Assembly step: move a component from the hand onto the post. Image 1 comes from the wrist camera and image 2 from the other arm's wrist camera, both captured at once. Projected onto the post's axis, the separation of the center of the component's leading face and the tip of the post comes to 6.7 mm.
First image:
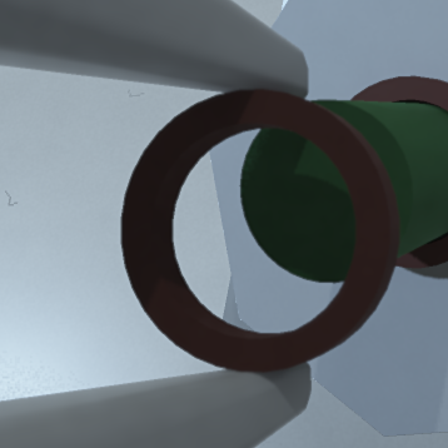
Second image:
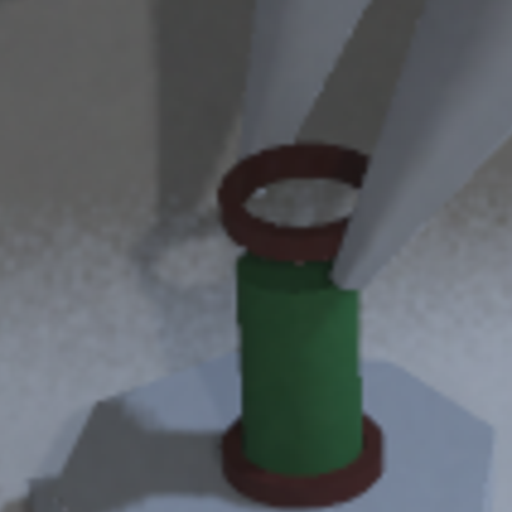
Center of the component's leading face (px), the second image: (305, 213)
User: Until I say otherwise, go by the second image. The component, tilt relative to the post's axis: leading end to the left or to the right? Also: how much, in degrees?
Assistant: 1° right
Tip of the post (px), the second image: (297, 264)
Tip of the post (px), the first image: (324, 192)
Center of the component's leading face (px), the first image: (268, 230)
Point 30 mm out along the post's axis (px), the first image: (177, 225)
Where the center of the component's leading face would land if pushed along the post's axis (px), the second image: (306, 250)
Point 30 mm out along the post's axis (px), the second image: (290, 87)
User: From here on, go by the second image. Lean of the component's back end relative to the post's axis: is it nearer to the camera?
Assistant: Yes
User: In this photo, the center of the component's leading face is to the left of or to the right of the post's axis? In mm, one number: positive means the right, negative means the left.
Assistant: +2
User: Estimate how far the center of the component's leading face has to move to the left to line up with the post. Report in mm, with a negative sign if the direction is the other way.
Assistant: +2
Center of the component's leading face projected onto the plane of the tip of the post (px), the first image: (294, 223)
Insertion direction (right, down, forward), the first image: [0.25, -0.12, 0.96]
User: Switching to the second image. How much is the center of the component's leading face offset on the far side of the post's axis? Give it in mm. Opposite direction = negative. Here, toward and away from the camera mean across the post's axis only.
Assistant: +5
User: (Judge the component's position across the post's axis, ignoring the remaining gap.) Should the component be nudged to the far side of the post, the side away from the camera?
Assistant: No
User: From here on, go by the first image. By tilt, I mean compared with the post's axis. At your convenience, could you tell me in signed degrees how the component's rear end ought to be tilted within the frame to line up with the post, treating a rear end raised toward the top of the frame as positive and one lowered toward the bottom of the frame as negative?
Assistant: -6°
